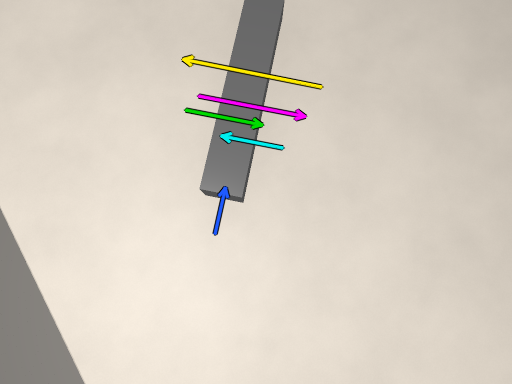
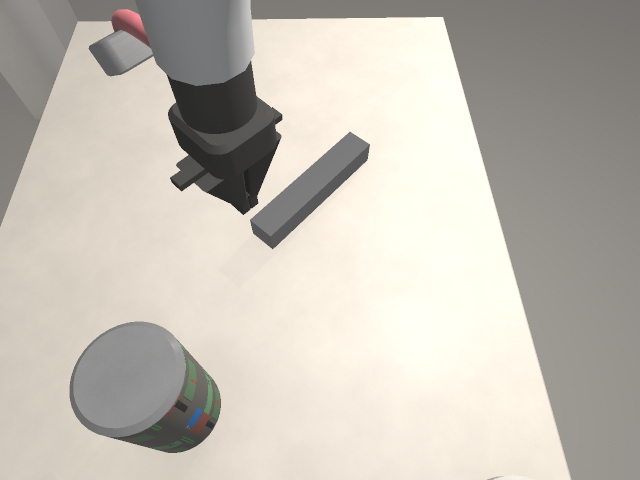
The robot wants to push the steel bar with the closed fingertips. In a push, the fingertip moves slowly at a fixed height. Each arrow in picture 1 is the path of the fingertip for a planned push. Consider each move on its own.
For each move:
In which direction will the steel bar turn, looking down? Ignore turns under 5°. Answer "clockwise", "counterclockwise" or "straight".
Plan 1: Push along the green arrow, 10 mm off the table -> counterclockwise
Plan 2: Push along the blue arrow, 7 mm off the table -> straight
